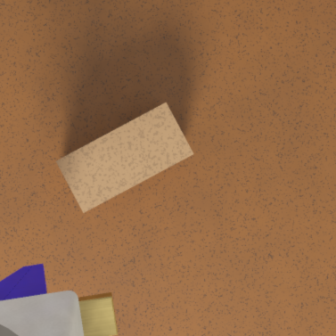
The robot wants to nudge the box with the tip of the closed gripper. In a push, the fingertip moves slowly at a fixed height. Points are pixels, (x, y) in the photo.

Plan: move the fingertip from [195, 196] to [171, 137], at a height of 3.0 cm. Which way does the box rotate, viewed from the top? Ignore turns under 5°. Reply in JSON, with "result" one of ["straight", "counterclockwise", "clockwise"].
{"result": "counterclockwise"}

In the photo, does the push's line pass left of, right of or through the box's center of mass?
Right of it

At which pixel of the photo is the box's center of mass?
[123, 155]

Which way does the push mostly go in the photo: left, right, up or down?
up
